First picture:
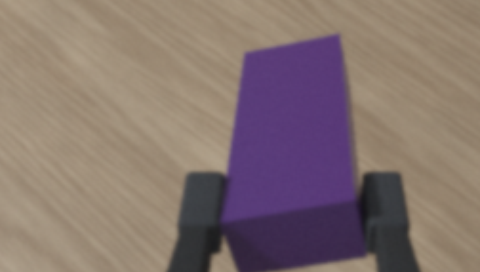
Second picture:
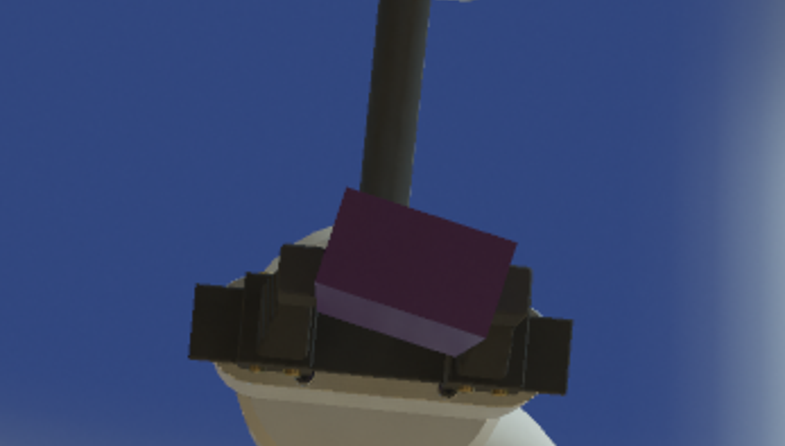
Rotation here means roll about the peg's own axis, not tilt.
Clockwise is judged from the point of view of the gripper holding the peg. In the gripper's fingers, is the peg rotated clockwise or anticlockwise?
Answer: anticlockwise
